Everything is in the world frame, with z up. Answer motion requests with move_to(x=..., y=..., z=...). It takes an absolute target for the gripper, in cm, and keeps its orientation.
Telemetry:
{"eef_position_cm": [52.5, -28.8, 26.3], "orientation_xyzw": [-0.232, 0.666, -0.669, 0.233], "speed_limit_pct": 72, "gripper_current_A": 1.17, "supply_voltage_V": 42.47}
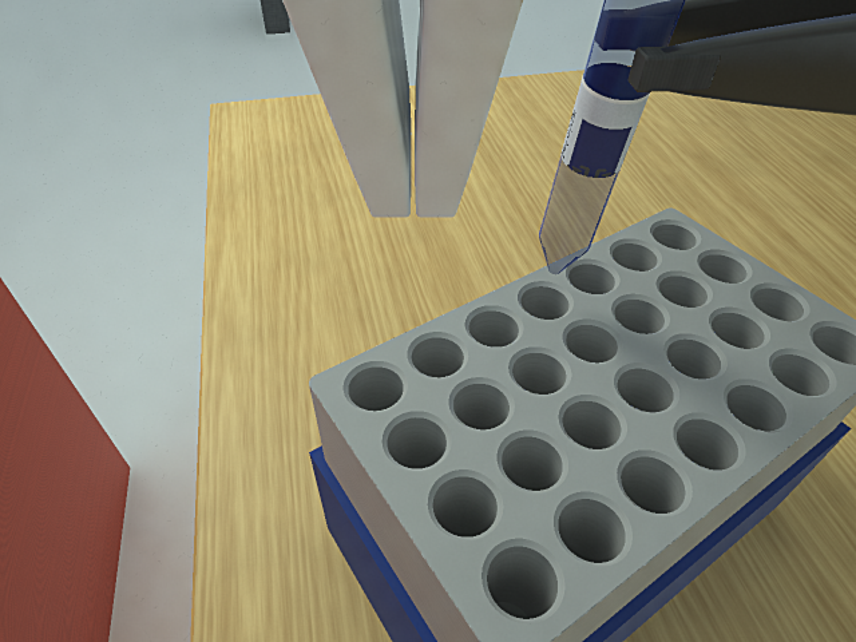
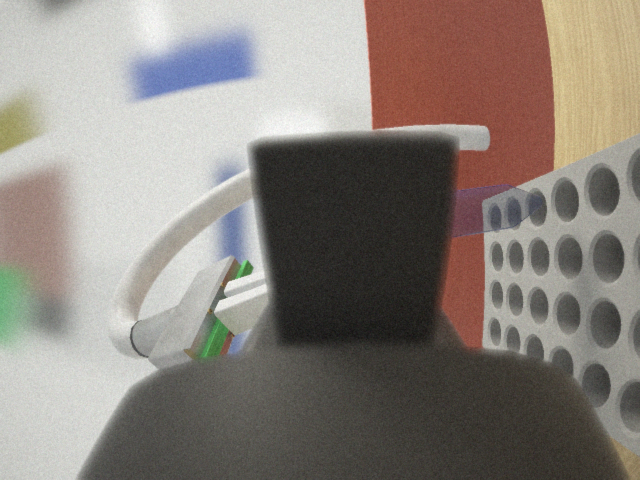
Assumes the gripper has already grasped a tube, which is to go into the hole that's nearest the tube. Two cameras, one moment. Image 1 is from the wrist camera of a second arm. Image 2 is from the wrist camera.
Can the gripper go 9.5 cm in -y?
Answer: move_to(x=52.5, y=-38.3, z=26.3)
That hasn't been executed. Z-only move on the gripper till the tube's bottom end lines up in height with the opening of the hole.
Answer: move_to(x=52.5, y=-28.8, z=24.5)
